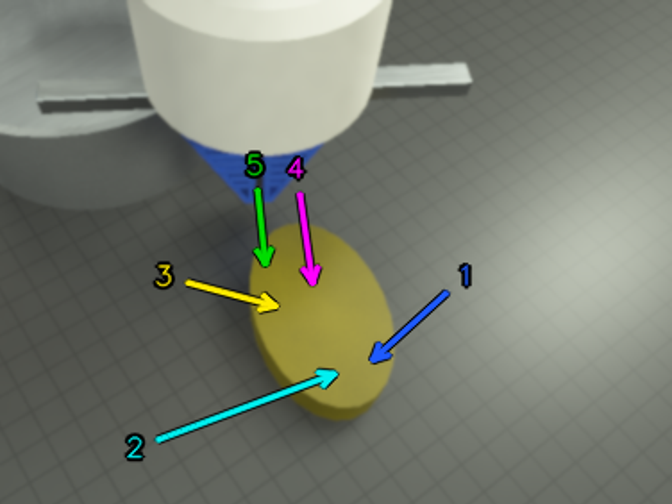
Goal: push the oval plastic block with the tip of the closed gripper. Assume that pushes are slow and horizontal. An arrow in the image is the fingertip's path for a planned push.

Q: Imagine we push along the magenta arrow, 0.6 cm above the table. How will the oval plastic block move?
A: It slides along with almost no turn.
